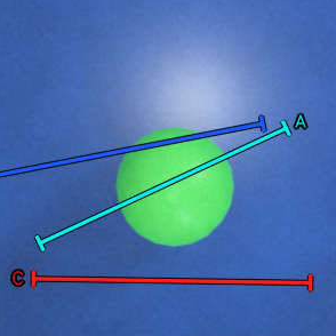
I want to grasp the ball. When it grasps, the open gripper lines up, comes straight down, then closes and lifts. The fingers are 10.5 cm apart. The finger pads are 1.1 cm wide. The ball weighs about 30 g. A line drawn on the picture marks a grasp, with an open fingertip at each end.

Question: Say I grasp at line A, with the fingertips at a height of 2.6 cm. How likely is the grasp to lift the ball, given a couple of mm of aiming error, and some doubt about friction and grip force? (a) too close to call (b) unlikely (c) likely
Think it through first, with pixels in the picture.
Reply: Open fingertips: [40, 243] and [286, 128]
Way in: clear.
The fingers overlap it by 1.9 cm from their tips.
Width at the pads: 4.3 cm
Once gripped, the pads press on it about 10° from head-on.
Weight: about 30 g
Center of mass: [174, 185], 0.2 cm horizontally from the middle of where it's gripped
The pads can hold that.
Answer: c
